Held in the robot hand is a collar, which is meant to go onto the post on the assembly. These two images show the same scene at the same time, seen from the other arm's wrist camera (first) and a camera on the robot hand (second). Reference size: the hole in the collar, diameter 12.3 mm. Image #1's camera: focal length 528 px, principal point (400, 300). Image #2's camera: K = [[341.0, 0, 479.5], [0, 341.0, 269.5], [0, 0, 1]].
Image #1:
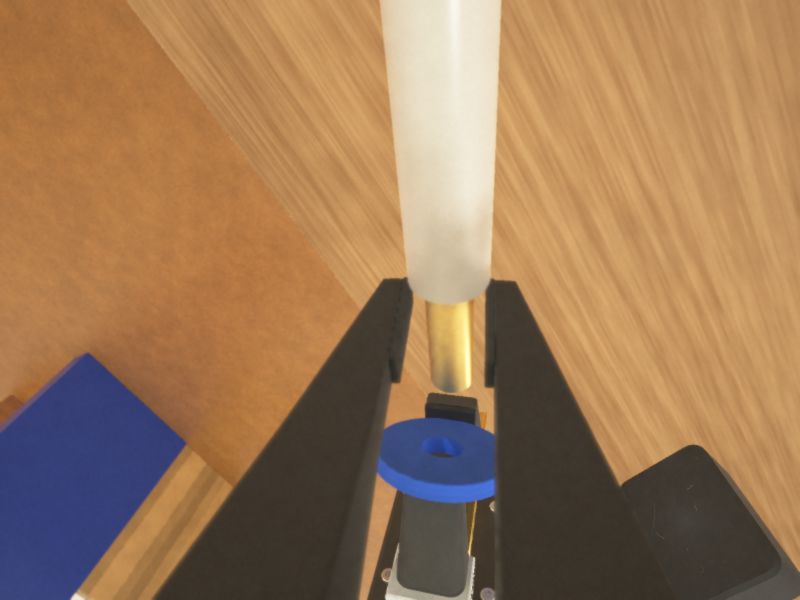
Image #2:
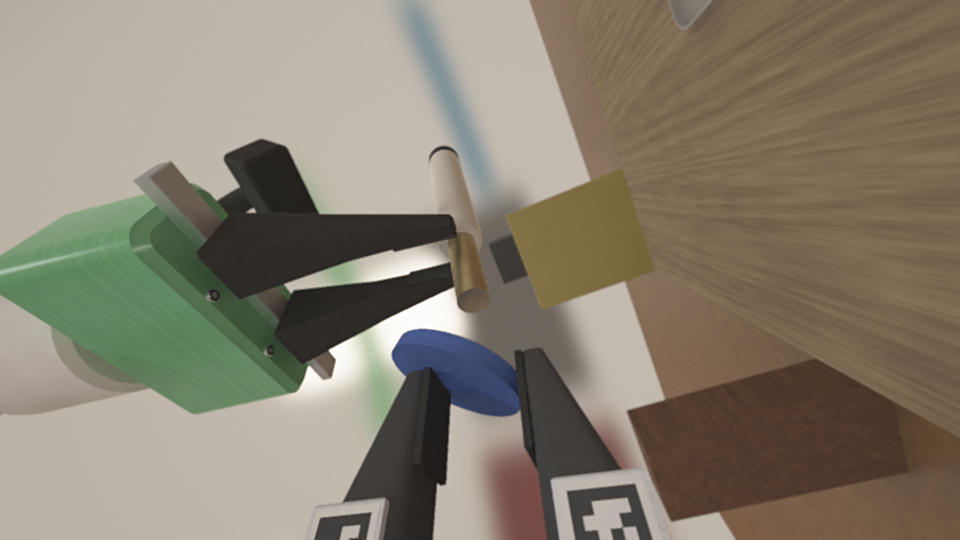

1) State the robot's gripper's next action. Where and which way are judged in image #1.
Tilt the collar's tail end 7 degrees to the right and 31 degrees away from the viewer, pivoting on its leading end. Shift the collar 3.5 mm to the right and 7.9 mm away from the viewer. Then guide it straight on.
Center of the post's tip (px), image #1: (451, 375)
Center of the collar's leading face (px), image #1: (442, 447)
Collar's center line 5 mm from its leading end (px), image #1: (441, 462)
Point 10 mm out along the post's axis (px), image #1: (452, 397)
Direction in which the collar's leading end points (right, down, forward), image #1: [0.06, -0.98, -0.21]
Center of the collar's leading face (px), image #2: (460, 367)
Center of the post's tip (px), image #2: (473, 300)
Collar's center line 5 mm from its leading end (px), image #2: (453, 382)
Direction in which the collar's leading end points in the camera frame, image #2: [0.35, -0.72, 0.60]
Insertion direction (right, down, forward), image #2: [-0.16, -0.62, 0.77]
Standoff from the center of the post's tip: 23.3 mm
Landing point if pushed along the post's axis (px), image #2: (452, 312)
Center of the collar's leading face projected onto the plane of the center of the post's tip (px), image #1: (439, 399)
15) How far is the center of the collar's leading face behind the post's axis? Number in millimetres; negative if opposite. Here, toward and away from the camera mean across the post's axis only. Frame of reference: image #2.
3.7
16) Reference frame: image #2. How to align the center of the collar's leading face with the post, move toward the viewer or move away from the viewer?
Toward
